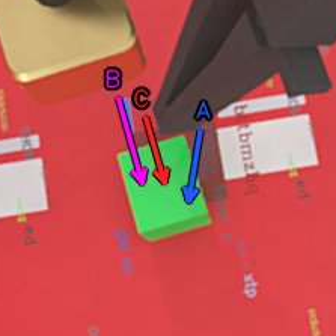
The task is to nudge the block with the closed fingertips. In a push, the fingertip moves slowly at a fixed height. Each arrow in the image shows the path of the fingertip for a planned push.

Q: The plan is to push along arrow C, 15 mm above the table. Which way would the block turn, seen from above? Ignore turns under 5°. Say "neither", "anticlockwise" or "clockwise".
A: neither
